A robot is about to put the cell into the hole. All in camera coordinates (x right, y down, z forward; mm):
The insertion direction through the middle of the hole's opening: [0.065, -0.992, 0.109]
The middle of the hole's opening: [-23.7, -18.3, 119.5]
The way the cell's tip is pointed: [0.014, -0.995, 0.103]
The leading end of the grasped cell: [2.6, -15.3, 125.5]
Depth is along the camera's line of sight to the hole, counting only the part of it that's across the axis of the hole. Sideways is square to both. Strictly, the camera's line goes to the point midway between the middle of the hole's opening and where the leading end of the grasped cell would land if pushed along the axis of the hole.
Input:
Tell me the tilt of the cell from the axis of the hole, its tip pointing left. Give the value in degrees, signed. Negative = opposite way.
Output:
3
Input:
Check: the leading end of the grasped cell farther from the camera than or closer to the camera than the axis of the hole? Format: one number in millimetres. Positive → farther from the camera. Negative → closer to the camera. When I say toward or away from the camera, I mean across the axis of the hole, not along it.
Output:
4
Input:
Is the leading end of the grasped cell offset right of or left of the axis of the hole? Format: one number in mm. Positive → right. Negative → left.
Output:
27
